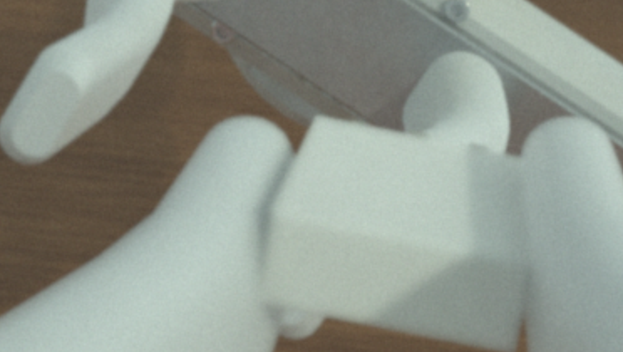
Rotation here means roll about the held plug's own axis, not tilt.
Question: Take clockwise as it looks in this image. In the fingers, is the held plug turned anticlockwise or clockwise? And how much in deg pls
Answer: Clockwise, 12 deg
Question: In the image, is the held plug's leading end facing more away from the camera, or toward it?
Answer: Away
